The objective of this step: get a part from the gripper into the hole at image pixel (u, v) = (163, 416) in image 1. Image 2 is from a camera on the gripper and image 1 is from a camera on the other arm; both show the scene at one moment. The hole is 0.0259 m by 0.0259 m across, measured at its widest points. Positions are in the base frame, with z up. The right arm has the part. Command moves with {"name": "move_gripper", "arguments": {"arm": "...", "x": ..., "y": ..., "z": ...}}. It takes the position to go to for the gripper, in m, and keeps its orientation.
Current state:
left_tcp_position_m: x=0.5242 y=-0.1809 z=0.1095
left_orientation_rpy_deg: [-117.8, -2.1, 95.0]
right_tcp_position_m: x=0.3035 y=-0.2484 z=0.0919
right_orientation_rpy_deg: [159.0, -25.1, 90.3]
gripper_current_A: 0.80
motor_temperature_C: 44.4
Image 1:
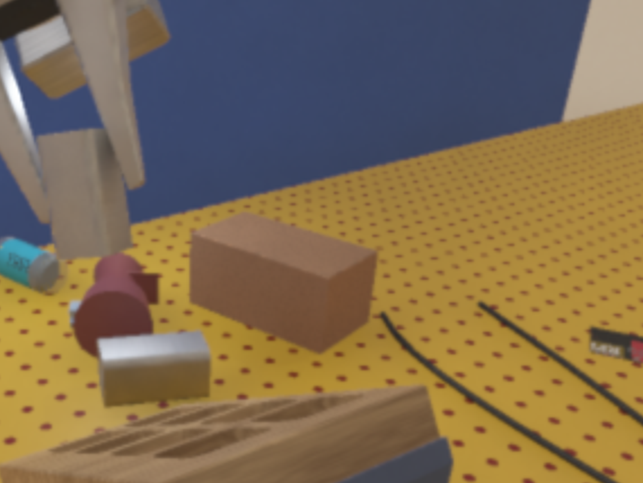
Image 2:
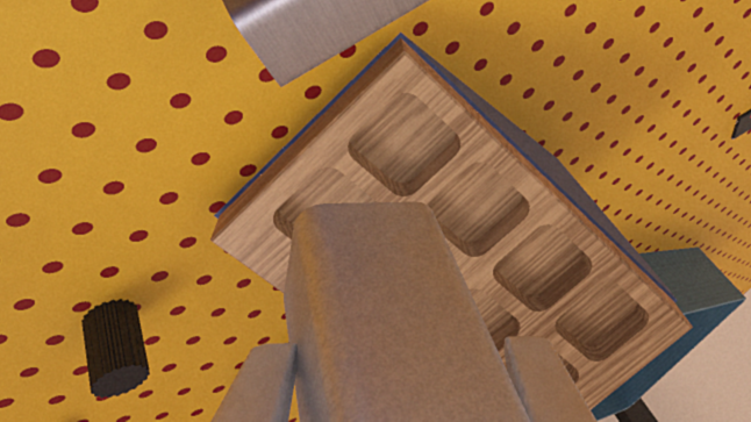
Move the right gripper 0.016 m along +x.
{"name": "move_gripper", "arguments": {"arm": "right", "x": 0.3195, "y": -0.2484, "z": 0.0919}}

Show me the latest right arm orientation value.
[159.0, -25.1, 90.3]
